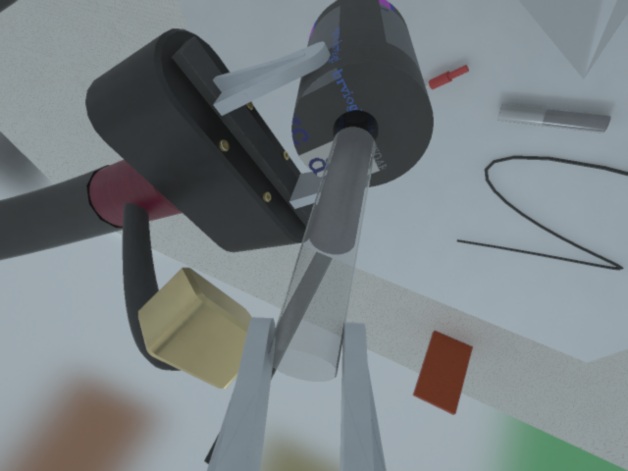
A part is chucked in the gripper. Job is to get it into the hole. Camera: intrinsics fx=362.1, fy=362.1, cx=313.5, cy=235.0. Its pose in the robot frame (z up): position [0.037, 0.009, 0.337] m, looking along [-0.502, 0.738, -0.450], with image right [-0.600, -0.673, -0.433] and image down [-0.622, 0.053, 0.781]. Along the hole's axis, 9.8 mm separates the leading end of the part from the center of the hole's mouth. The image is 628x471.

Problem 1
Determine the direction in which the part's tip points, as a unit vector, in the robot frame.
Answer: [0.00, 0.30, -0.95]
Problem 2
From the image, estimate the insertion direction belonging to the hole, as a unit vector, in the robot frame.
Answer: [0.08, 0.41, -0.91]
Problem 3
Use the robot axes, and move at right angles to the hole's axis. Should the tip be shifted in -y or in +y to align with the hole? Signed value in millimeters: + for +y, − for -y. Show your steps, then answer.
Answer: Move right ≈ 0.6 mm, along [-0.53, -0.75, -0.39]
Move away from the camera ≈ 0.4 mm, along [-0.85, 0.51, 0.16]
y: 0.6 × -0.75 + 0.4 × 0.51 = -0.2 mm
Answer: -0.2
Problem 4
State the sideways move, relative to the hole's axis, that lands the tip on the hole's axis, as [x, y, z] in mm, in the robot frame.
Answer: [-0.6, -0.2, -0.2]
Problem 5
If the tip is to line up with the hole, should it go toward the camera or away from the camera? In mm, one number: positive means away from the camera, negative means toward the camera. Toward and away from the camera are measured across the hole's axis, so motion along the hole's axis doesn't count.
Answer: 0.4
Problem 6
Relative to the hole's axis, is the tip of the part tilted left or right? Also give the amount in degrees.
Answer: 8° right
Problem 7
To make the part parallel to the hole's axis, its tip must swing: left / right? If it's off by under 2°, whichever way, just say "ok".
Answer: Left
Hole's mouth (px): (355, 131)
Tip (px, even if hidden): (354, 144)
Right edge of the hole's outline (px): (378, 130)
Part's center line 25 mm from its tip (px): (344, 187)
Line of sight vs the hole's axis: 32°
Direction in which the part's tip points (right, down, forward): [0.21, -0.73, 0.65]
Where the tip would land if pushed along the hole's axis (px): (354, 130)
